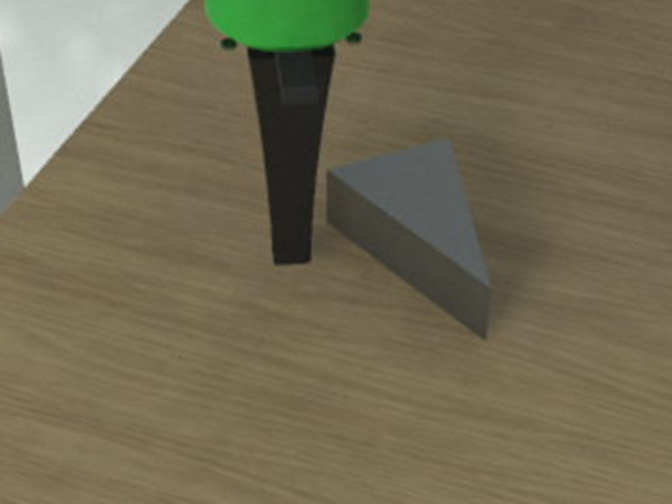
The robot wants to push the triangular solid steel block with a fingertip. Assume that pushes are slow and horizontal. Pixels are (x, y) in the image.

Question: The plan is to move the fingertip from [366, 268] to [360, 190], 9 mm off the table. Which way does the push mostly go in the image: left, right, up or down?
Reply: up

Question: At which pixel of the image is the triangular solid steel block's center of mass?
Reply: [418, 222]

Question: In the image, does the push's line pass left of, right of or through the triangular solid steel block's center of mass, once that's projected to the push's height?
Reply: Left of it

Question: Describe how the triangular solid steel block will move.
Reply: It slides, and turns clockwise by about 25° (seen from above).
